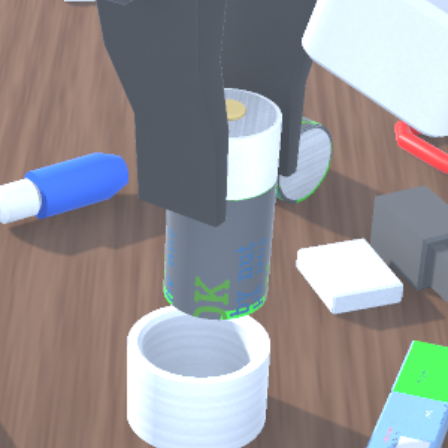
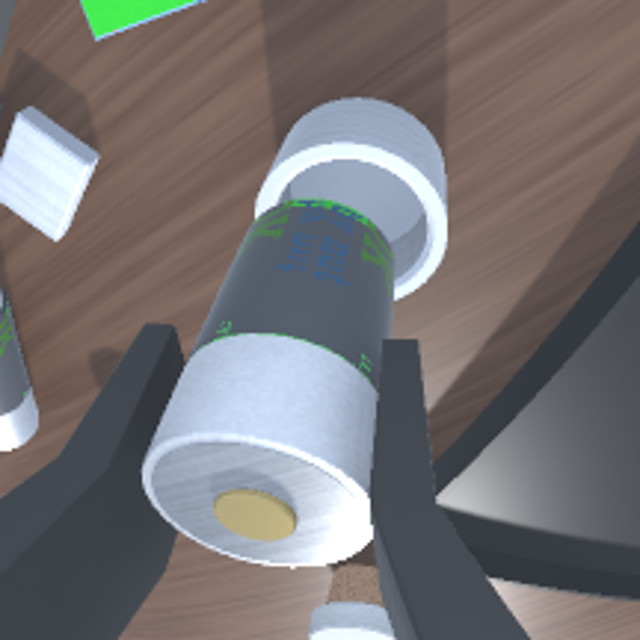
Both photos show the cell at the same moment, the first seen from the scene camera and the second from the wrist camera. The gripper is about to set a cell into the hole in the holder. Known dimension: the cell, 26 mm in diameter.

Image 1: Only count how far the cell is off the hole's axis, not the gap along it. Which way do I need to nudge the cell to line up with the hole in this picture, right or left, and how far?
Left, 3.6 mm

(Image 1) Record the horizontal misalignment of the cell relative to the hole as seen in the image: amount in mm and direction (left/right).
3.6 mm right

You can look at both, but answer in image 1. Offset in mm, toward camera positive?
-2.1 mm

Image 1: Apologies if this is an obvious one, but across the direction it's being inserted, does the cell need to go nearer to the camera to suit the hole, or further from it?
nearer

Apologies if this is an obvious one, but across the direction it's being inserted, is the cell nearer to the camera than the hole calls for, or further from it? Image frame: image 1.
further
